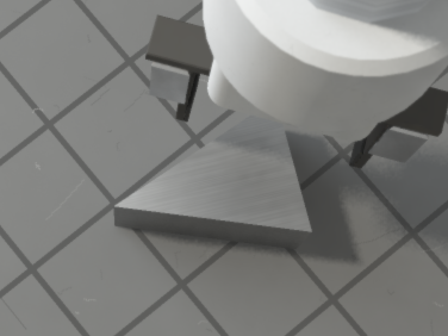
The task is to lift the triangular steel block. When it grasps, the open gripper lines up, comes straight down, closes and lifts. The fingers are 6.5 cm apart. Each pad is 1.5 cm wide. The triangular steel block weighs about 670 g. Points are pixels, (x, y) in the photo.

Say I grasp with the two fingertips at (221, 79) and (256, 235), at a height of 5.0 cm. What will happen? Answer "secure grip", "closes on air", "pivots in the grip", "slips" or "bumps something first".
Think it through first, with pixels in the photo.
Way in: clear.
Between the pads: nothing. They close 1.0 cm short of it.
Answer: closes on air
